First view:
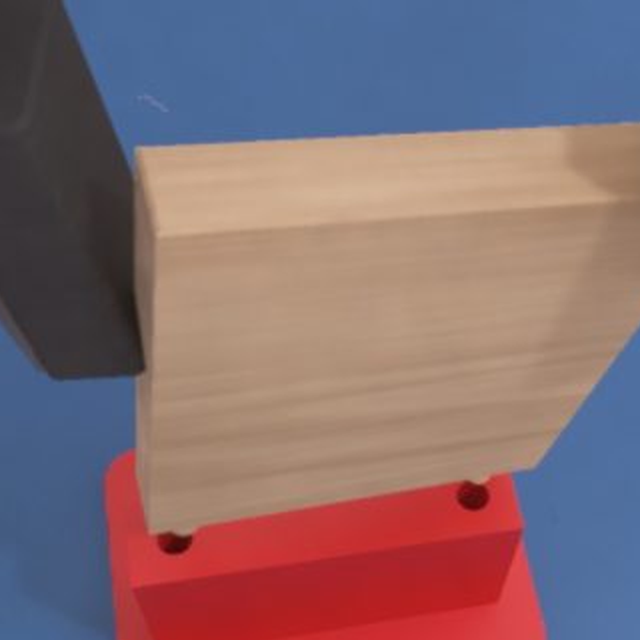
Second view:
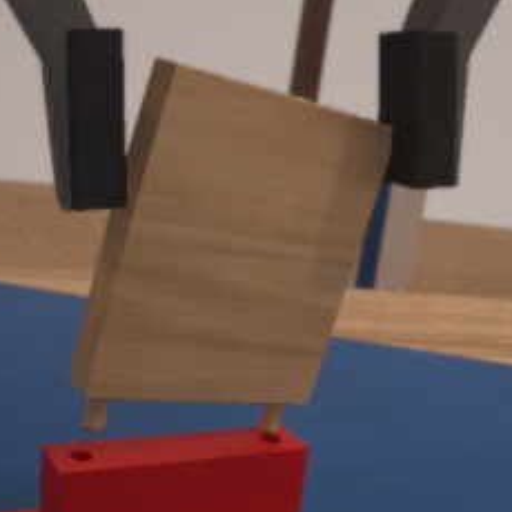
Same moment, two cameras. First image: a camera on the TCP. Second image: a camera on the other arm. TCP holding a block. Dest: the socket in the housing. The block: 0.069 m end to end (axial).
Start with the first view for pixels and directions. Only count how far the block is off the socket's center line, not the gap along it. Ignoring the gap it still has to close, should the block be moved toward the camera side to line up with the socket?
Yes
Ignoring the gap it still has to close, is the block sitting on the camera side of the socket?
No
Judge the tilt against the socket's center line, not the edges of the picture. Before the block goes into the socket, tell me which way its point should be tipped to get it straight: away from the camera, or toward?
Toward
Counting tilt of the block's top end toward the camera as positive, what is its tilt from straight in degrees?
3°
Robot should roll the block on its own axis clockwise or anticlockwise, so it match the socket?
clockwise
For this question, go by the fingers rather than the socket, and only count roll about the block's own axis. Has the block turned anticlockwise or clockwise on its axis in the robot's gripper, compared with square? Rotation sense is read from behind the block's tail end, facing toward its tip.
anticlockwise
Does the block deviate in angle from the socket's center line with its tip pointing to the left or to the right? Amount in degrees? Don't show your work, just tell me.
left, 9°
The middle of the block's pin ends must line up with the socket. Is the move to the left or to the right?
left
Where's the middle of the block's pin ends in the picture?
(336, 496)
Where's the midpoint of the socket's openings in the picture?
(328, 516)
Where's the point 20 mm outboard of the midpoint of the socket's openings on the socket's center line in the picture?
(327, 446)
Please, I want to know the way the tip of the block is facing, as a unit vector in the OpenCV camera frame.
[-0.28, 0.39, 0.88]
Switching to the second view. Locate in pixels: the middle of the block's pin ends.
(184, 429)
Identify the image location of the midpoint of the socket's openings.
(179, 447)
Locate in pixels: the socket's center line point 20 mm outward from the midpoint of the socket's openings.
(189, 352)
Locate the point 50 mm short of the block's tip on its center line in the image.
(255, 190)
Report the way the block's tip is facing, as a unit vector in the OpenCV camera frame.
[-0.31, 0.92, 0.22]
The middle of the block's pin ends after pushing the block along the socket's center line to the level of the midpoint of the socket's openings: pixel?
(183, 443)
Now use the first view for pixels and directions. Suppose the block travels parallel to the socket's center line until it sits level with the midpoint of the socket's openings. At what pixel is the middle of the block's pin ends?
(336, 506)
